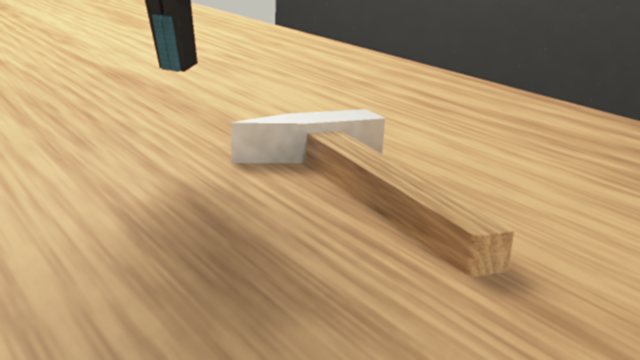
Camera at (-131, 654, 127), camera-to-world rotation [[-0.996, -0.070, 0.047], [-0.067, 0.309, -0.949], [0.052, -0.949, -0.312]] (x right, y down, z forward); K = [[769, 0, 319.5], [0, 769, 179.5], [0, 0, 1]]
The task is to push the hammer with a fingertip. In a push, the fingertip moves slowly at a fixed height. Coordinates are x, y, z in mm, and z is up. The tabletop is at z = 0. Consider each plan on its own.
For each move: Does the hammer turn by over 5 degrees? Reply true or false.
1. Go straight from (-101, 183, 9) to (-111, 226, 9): false
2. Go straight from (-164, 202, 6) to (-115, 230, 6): false
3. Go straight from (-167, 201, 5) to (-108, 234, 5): false
